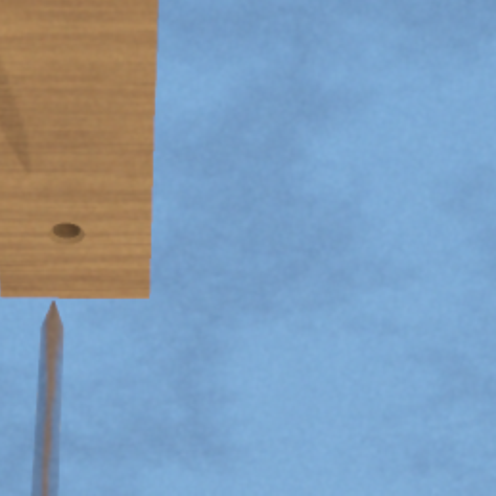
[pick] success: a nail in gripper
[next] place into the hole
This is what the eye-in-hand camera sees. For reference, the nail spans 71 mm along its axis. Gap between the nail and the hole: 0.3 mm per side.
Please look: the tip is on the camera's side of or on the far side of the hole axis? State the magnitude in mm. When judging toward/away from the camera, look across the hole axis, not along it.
0 mm

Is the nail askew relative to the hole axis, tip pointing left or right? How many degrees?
left, 0.4 degrees

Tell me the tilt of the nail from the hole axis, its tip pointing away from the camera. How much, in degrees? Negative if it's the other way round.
16.1
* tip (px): (53, 302)
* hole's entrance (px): (66, 233)
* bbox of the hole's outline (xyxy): [52, 225, 80, 242]
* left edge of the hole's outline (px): (52, 233)
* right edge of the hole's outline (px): (80, 234)
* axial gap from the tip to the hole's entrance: 7 mm
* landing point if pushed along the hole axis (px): (57, 233)
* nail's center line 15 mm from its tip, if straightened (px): (44, 468)
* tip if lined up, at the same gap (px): (63, 302)
